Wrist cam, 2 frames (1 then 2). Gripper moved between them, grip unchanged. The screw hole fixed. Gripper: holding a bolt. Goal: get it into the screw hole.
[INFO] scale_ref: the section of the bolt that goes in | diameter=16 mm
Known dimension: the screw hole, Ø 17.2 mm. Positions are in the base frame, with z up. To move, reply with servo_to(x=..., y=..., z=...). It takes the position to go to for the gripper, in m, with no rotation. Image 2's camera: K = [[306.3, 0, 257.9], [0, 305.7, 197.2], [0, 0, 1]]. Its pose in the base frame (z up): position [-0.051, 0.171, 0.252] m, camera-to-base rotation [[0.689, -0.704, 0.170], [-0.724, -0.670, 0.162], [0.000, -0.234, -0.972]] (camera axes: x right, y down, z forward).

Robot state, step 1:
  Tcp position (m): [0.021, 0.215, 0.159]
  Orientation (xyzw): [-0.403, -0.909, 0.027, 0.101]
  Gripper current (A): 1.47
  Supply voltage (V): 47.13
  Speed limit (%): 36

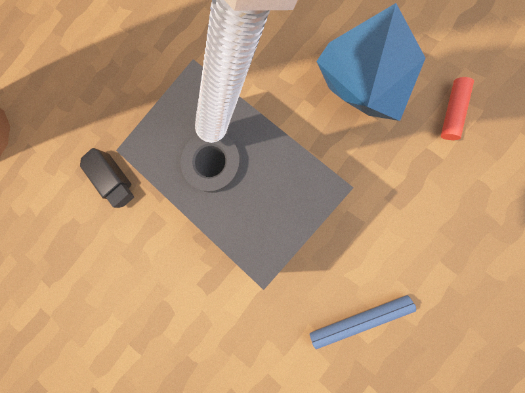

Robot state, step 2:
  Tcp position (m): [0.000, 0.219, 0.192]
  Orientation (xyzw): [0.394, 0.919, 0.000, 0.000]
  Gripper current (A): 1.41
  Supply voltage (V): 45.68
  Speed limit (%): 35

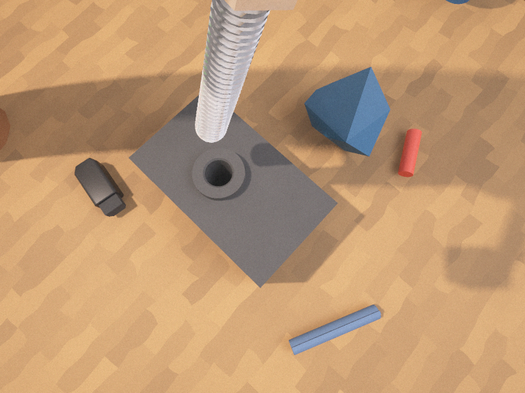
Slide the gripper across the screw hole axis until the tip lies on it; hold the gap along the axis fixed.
servo_to(x=-0.008, y=0.212, z=0.192)
